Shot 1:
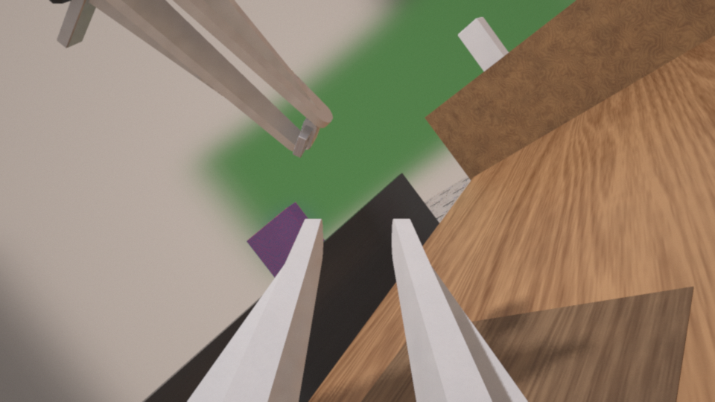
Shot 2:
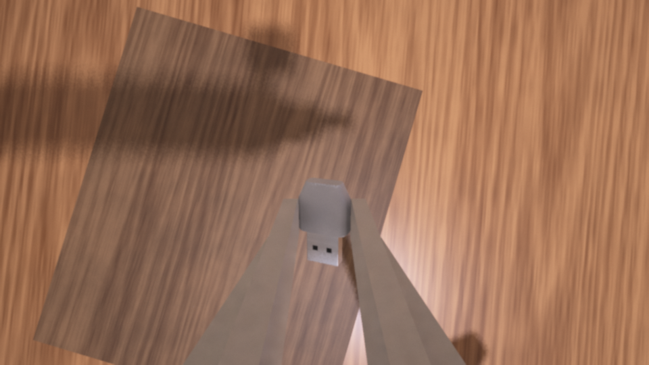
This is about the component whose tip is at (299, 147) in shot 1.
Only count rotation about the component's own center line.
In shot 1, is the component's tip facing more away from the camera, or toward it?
Toward
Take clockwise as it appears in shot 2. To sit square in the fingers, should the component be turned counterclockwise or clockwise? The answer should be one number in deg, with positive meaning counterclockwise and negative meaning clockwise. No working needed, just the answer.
22.6
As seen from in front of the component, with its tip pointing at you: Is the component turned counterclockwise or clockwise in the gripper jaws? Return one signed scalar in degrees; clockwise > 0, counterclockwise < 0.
-22.6
